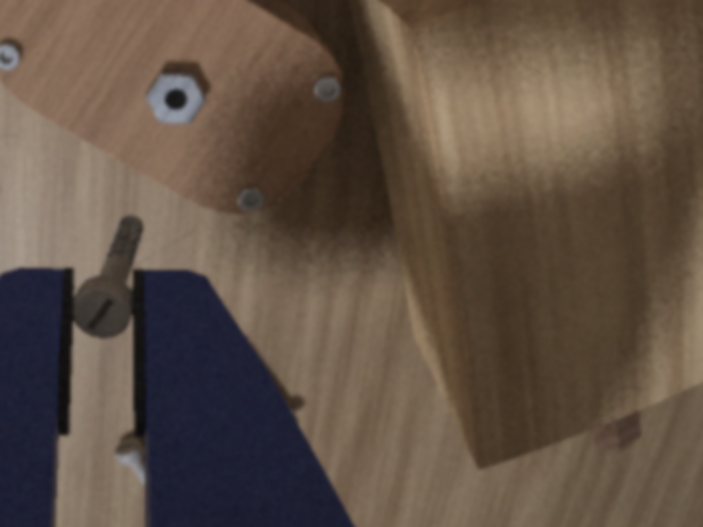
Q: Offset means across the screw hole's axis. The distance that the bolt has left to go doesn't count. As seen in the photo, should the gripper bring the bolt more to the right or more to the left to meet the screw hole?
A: It should bring it more to the right.

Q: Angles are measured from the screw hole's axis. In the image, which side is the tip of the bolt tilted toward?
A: Right

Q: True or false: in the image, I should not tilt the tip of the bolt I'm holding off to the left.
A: False

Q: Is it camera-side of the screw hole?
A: No.

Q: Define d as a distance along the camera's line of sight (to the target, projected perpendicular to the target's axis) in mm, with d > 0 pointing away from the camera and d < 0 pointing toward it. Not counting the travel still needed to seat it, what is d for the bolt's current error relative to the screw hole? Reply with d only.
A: 4.7

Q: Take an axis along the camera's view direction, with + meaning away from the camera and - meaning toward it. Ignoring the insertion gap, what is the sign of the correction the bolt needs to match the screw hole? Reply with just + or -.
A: -

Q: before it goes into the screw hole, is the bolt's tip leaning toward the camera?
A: no

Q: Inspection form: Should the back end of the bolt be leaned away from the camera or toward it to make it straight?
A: The back end should be leaned 3° away from the camera.
